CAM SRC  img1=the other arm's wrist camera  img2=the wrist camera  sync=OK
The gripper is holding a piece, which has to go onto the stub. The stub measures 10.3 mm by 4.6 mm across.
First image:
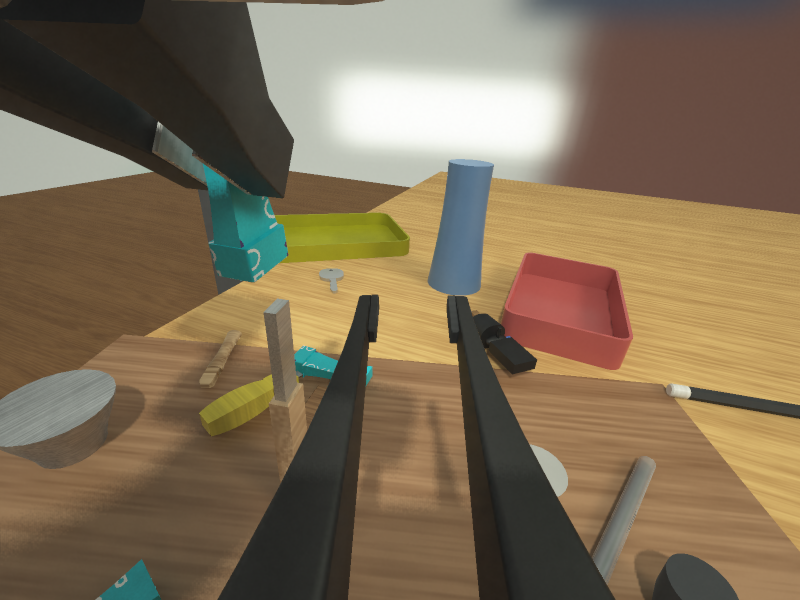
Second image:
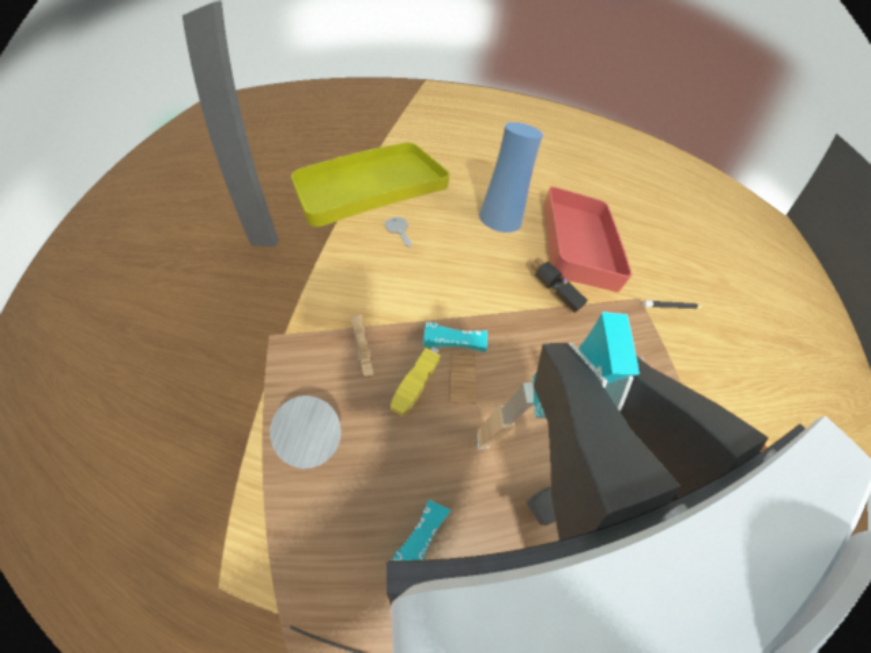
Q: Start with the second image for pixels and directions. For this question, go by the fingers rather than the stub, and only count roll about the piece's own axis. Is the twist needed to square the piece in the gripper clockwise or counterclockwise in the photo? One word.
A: counterclockwise
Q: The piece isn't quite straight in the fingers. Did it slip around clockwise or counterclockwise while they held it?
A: It slipped around clockwise, 7 degrees.
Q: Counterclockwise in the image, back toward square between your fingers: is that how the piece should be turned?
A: Yes
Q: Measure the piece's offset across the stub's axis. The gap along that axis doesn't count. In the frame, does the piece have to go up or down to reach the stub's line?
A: It has to go up in the frame.
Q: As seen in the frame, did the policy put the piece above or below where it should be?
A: Below
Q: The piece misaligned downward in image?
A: Yes
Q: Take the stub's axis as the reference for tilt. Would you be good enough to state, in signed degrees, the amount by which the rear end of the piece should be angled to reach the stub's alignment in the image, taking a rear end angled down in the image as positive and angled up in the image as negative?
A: -6°
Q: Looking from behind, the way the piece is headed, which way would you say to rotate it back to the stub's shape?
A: Counterclockwise.
